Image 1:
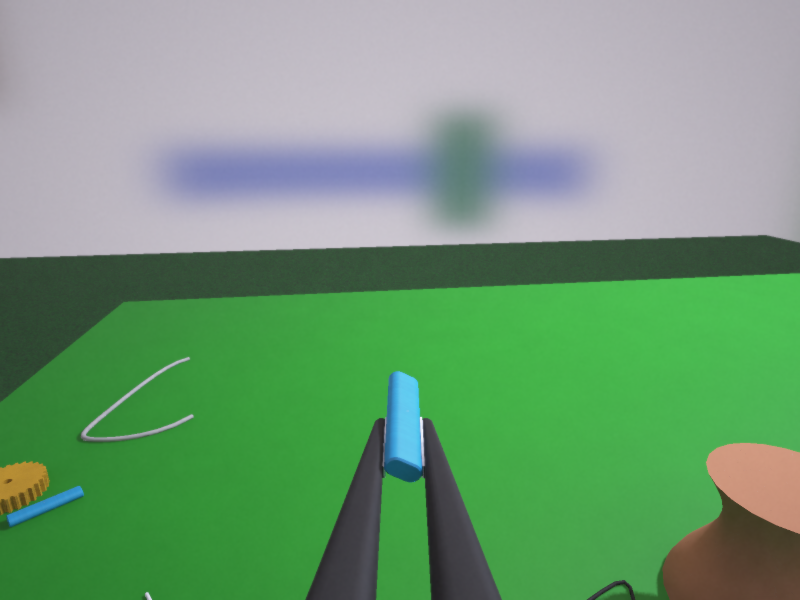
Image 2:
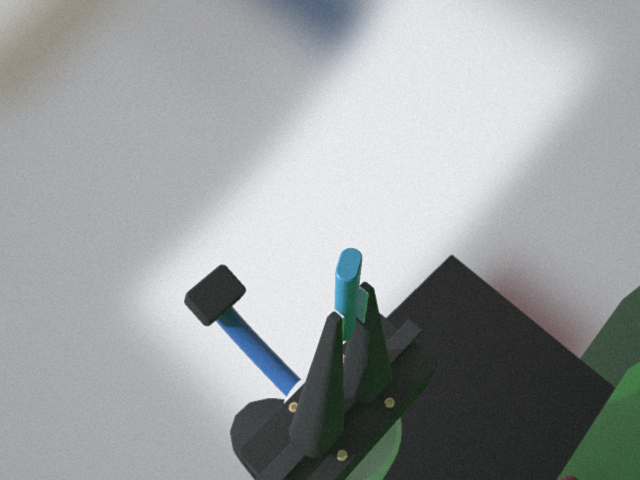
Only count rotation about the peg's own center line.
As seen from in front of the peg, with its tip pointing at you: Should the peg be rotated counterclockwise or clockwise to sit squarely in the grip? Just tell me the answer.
clockwise
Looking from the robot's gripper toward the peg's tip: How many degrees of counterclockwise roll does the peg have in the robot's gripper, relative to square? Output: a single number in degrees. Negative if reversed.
-28
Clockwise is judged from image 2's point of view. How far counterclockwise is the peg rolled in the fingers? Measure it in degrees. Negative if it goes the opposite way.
28
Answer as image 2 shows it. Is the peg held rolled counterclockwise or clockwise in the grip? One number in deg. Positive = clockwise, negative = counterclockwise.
-28
